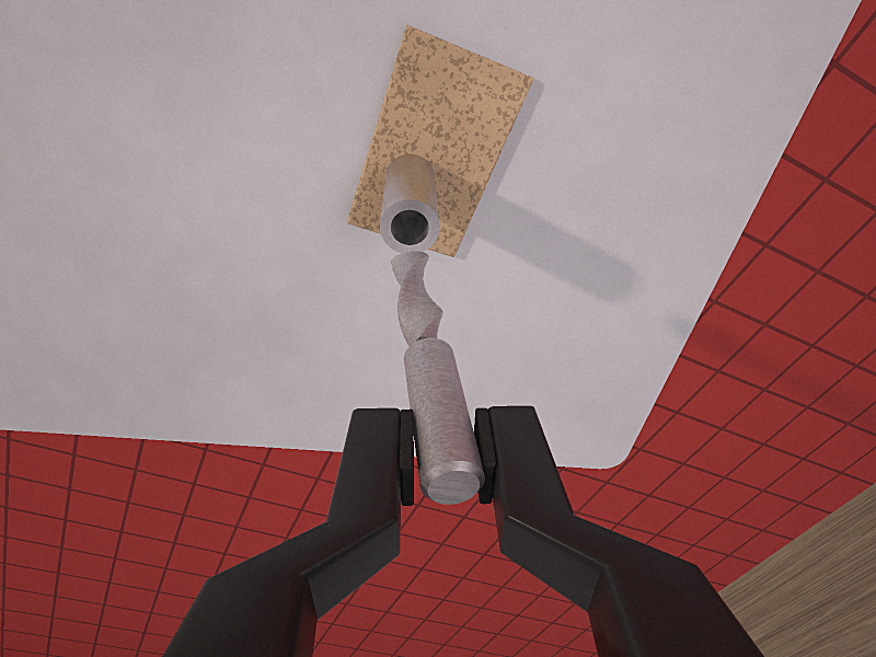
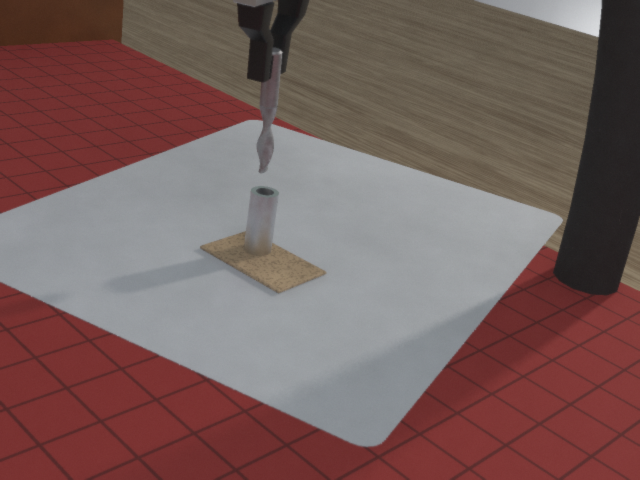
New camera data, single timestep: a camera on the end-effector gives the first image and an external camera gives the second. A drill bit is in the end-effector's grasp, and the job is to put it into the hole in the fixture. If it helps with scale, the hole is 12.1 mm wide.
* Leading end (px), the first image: (410, 259)
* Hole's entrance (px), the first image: (409, 227)
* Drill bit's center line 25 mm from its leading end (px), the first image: (418, 306)
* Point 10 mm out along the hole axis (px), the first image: (409, 242)
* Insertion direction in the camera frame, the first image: [-0.03, -0.58, 0.81]
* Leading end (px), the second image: (263, 169)
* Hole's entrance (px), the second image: (265, 191)
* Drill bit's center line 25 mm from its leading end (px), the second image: (266, 135)
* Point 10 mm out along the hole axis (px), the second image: (266, 177)
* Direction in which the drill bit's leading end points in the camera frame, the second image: [-0.10, 0.86, 0.50]
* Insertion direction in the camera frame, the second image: [-0.15, 0.90, 0.42]
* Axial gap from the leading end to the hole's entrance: 14.7 mm
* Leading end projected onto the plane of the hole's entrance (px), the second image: (260, 190)
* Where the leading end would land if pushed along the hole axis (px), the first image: (410, 237)
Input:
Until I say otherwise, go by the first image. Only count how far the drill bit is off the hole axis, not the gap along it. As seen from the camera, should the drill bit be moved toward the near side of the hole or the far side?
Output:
near
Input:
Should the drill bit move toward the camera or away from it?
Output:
toward
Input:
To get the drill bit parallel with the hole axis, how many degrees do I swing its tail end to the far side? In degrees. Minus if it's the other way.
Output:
0
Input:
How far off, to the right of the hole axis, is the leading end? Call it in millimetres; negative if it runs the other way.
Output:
0.1
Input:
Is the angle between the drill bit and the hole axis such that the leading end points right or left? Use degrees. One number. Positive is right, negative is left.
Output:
-5
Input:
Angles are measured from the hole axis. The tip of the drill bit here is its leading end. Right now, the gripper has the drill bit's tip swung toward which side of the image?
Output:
Left
